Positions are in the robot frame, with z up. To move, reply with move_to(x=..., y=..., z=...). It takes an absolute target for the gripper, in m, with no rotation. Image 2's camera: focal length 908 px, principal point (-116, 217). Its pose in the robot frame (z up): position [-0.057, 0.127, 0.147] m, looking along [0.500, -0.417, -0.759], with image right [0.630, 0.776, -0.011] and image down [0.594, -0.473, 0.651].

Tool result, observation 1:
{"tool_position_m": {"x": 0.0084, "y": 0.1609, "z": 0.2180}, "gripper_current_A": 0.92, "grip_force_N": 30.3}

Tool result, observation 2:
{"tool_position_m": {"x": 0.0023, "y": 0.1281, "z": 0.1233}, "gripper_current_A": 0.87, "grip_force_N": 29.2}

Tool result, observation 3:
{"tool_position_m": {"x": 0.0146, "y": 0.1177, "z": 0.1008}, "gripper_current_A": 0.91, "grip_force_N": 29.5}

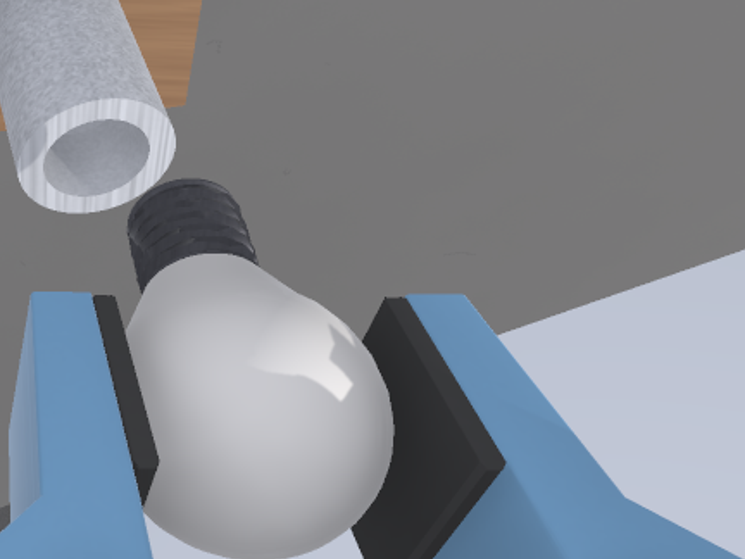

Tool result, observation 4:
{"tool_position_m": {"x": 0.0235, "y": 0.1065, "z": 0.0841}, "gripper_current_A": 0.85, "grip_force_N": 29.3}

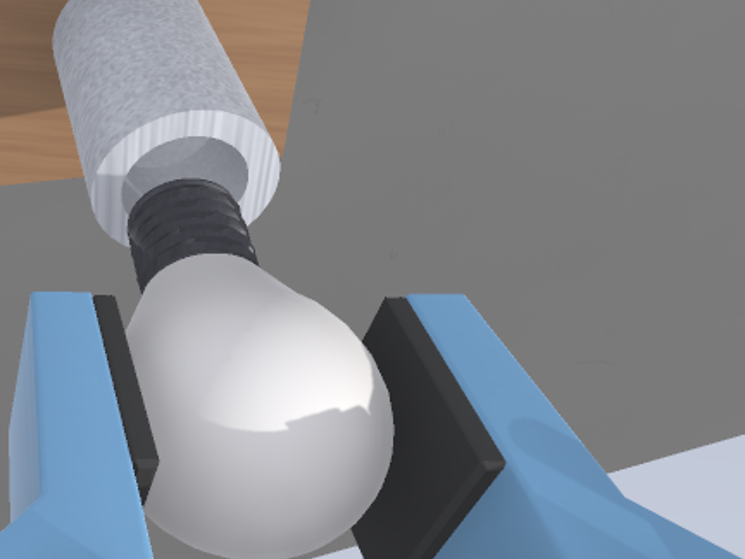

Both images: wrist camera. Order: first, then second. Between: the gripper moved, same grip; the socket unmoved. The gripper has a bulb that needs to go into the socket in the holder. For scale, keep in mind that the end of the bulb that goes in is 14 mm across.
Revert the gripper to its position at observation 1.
move_to(x=0.0084, y=0.1609, z=0.2180)
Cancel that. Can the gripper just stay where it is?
move_to(x=0.0235, y=0.1065, z=0.0841)
